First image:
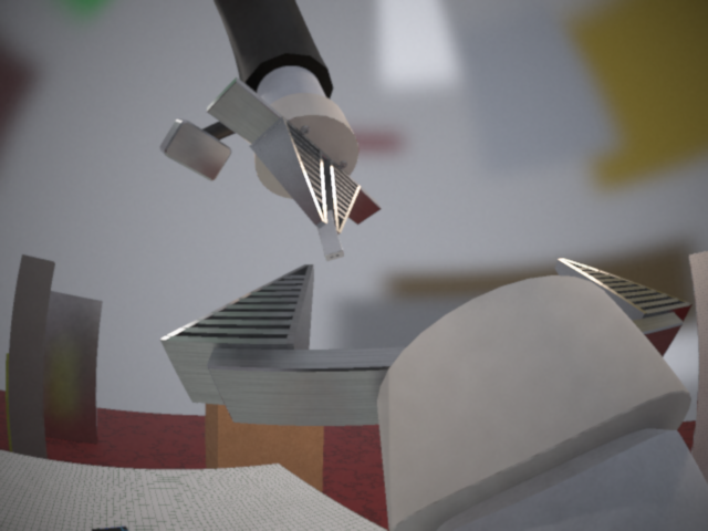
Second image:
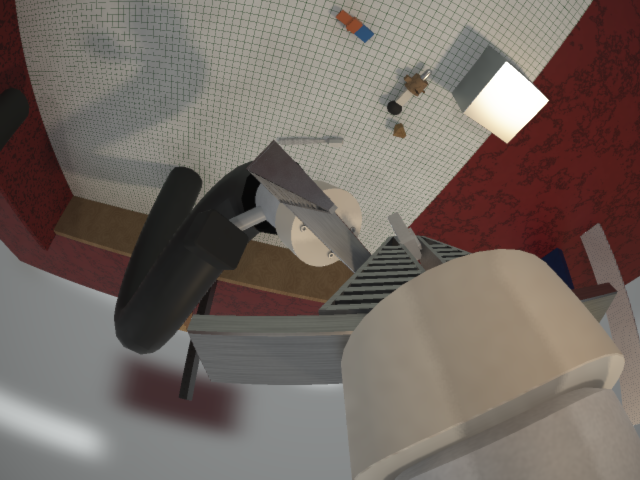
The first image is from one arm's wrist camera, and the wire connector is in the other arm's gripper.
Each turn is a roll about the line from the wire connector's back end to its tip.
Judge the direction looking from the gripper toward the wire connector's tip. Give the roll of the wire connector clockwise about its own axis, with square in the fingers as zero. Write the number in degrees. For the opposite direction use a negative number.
-28.7
